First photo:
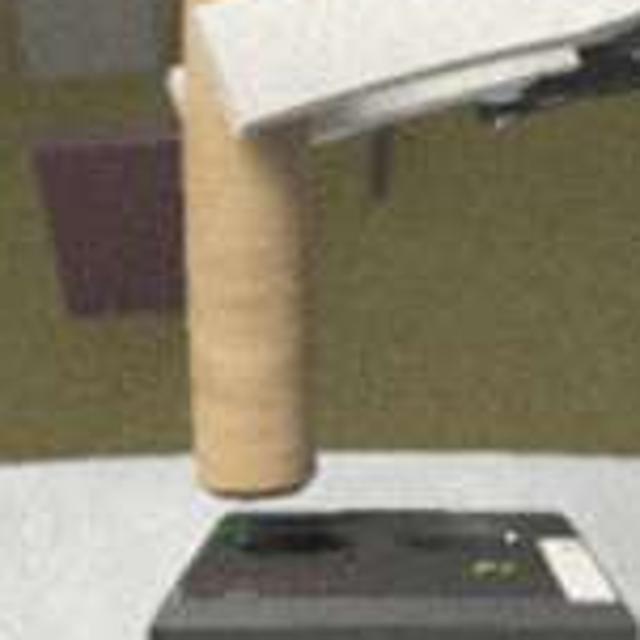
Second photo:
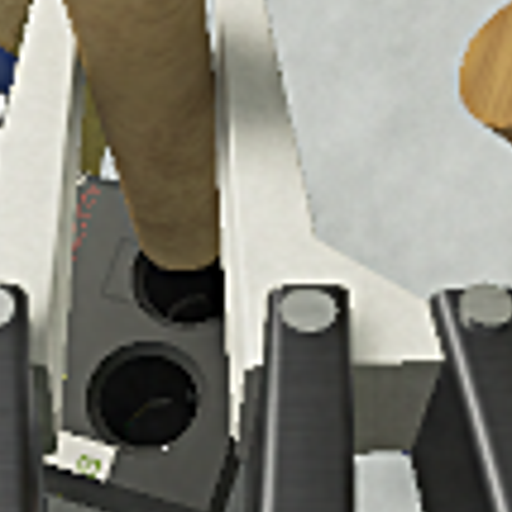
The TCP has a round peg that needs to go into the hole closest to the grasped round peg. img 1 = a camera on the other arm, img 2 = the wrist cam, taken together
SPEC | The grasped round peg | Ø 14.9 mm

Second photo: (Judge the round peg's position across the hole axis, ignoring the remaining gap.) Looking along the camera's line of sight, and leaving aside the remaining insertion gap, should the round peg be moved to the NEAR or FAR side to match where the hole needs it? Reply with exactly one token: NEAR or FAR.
NEAR

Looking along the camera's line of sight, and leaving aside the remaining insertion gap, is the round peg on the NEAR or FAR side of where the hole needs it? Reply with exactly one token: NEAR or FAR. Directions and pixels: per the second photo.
FAR

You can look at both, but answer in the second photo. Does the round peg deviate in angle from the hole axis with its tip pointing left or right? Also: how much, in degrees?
0 degrees
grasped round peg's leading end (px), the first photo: [257, 491]
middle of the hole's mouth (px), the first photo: [299, 535]
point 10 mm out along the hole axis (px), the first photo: [296, 458]
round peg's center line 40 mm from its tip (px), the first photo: [248, 167]
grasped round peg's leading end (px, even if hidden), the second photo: [184, 231]
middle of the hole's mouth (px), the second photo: [190, 275]
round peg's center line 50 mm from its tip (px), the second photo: [148, 64]
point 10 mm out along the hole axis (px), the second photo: [184, 252]
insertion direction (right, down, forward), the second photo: [0.12, 0.56, 0.82]
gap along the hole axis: 6 mm
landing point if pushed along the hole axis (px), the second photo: [188, 246]
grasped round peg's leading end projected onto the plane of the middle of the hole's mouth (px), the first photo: [260, 540]
